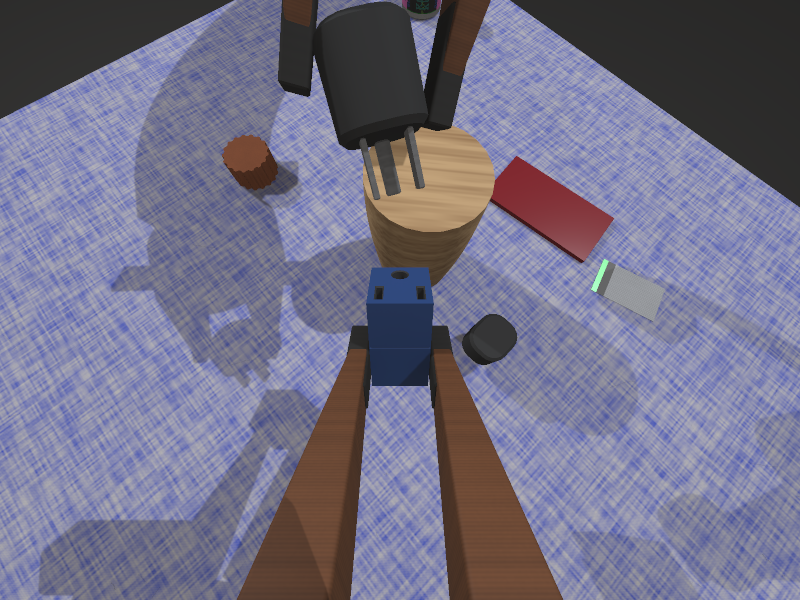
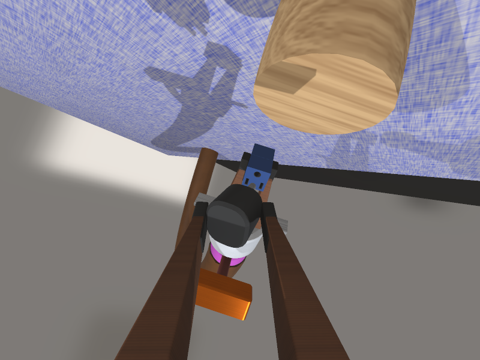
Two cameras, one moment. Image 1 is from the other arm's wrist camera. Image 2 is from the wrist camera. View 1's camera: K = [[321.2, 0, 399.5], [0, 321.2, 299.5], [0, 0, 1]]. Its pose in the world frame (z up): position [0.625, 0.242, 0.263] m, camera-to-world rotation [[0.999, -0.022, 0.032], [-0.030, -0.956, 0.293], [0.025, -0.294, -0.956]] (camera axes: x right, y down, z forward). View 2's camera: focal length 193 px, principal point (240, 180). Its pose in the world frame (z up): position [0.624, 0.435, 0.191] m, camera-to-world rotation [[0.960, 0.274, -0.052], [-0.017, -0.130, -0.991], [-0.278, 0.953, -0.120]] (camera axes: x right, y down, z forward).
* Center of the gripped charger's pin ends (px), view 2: (251, 193)
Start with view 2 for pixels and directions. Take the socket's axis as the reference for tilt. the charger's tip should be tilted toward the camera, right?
yes
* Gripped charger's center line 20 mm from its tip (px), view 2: (240, 207)
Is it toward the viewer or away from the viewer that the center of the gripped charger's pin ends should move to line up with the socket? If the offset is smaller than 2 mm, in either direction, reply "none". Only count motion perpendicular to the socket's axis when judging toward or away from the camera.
Away
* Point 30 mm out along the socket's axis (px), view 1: (399, 186)
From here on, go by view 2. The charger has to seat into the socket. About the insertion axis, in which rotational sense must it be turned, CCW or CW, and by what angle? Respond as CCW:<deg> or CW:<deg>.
CW:10
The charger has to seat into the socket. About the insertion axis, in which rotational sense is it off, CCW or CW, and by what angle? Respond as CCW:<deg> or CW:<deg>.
CCW:10
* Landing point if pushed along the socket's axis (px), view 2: (257, 170)
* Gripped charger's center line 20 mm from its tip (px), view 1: (379, 120)
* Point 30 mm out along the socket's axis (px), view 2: (248, 207)
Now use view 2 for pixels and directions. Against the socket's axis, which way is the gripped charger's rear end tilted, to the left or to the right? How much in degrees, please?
13° left
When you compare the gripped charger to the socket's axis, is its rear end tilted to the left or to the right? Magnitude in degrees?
13° left
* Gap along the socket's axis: 25.0 mm
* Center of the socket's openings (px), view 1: (399, 283)
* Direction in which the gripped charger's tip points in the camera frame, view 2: [0.39, -0.38, 0.84]
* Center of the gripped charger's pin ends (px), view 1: (396, 194)
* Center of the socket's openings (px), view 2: (255, 179)
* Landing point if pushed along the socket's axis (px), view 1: (397, 268)
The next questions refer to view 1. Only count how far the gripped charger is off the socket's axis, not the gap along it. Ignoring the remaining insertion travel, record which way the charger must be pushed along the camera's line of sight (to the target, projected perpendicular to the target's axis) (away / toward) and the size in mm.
Toward, 9.9 mm
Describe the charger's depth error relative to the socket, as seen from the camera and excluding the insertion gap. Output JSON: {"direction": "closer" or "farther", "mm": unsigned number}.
{"direction": "farther", "mm": 9.9}
